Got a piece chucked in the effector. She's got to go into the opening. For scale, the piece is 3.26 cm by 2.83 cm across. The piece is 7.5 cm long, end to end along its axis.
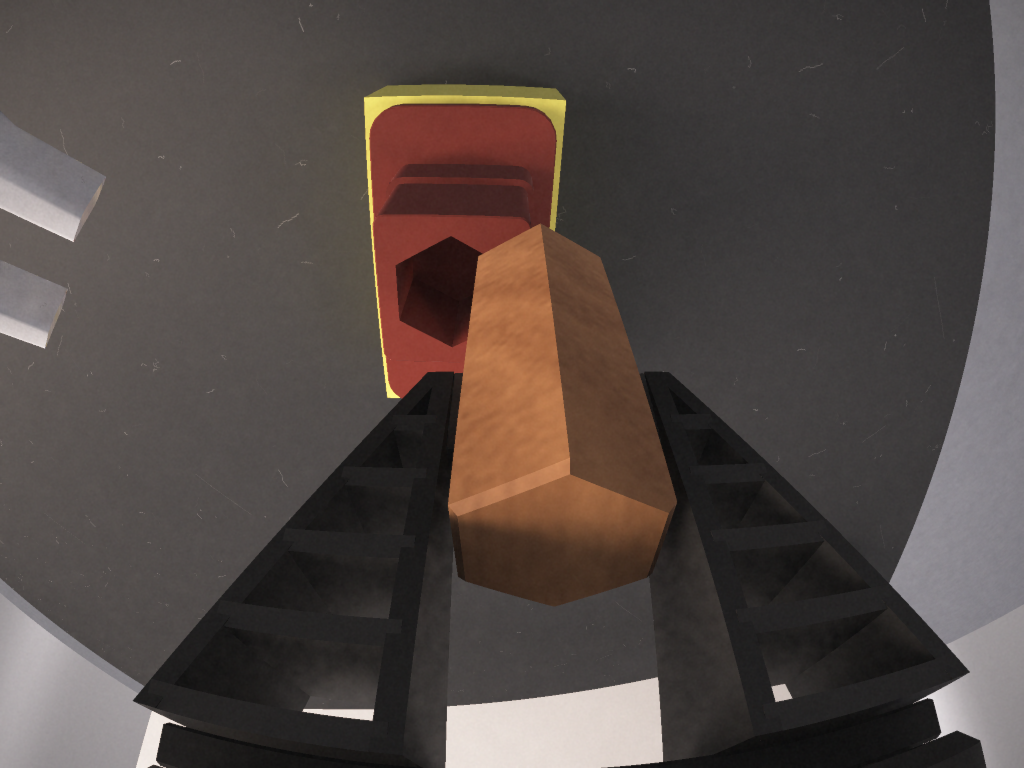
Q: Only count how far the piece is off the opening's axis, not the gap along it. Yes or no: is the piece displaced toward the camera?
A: Yes

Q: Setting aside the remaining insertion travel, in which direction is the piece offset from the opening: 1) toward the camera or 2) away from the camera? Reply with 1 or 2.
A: 1

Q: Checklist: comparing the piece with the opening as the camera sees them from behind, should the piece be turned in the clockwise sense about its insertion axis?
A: Yes

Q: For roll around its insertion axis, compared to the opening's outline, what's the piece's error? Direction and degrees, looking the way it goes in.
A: Counterclockwise 3°

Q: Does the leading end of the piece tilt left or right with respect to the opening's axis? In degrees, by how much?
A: Right, 1°

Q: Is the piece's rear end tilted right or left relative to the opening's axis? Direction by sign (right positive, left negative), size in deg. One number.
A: -1
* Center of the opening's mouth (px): (451, 294)
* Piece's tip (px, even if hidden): (538, 285)
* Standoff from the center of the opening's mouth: 8.3 mm
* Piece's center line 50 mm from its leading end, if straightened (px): (554, 425)
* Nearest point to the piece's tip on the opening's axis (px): (448, 310)
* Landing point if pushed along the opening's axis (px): (536, 270)
